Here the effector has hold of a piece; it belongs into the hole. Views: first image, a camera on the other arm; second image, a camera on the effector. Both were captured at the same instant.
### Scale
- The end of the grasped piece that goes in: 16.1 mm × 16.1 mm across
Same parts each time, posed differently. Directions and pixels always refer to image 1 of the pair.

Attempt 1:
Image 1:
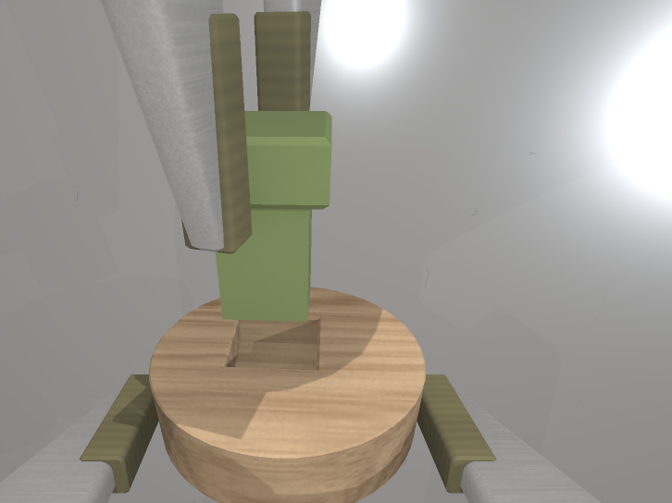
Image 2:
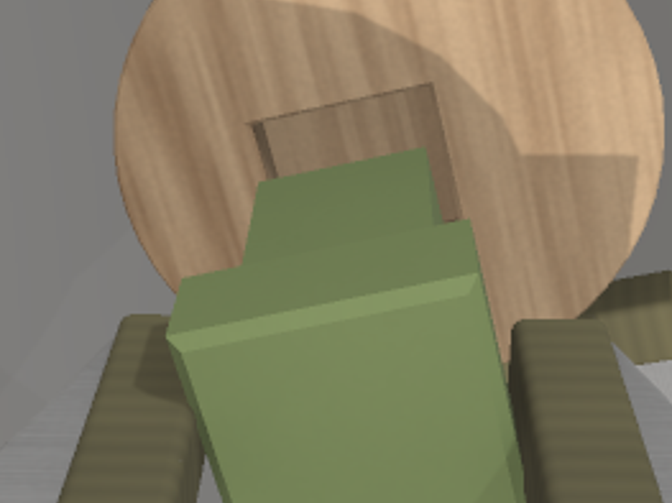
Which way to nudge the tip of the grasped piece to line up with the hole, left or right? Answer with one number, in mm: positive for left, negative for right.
-0.8
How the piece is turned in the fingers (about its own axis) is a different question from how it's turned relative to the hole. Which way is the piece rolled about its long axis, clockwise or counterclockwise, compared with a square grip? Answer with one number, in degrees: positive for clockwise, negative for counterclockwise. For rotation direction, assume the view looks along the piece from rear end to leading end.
-14
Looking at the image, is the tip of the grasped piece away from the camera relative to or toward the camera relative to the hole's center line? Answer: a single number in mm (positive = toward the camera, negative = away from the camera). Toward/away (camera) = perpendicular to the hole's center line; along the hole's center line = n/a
-0.1
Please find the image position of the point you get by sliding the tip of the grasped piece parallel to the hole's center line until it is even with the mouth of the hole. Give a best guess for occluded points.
(271, 339)

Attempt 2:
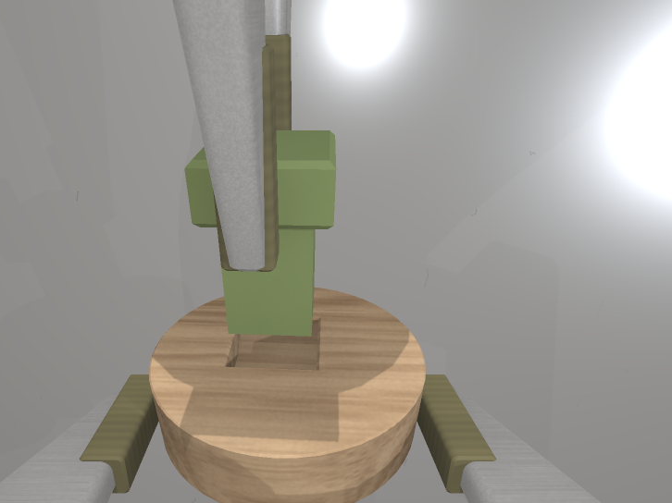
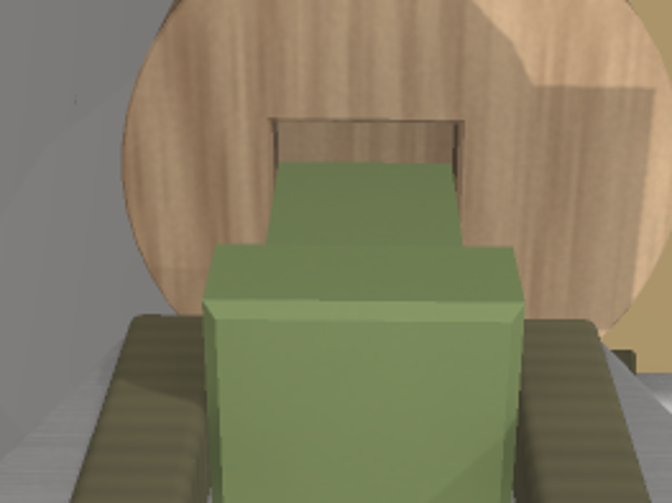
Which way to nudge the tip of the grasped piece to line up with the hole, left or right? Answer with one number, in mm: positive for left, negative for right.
0.0
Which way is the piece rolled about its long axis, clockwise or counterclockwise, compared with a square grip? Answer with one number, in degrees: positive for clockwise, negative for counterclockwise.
0
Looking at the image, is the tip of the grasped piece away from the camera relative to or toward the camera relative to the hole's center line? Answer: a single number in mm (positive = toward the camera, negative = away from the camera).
0.0
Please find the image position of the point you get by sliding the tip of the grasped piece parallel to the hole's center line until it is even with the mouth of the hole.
(274, 339)

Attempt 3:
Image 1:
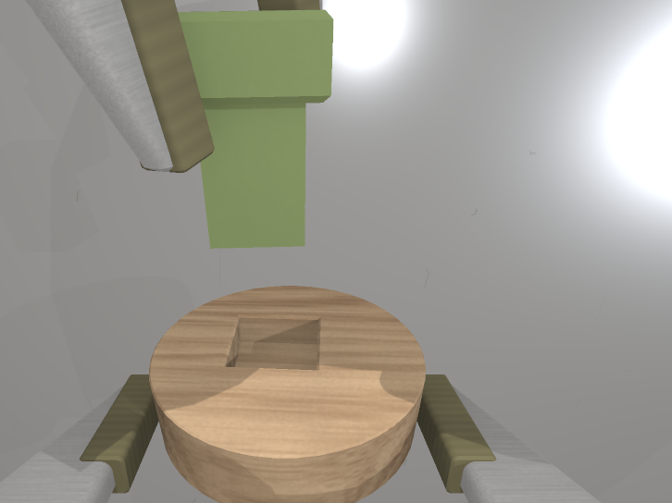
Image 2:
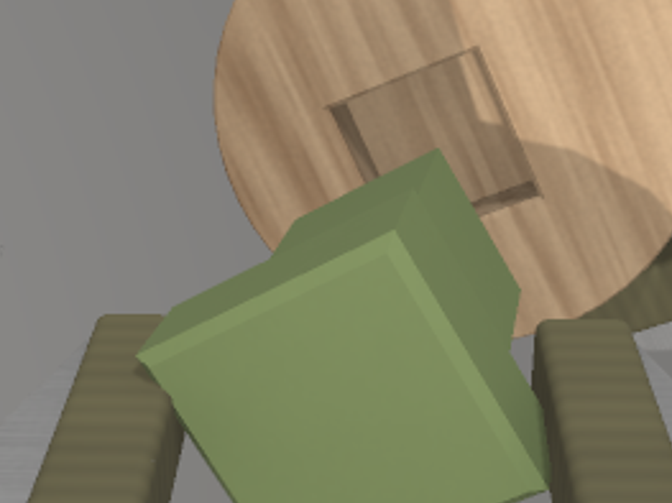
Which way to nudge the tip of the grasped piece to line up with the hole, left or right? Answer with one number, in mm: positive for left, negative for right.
-2.2
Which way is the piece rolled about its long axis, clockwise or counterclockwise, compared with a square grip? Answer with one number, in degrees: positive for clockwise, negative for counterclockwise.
-31
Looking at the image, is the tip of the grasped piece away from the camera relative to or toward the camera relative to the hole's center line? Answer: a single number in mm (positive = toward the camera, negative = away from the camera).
-0.3
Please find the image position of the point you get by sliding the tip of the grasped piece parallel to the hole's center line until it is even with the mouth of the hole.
(264, 339)
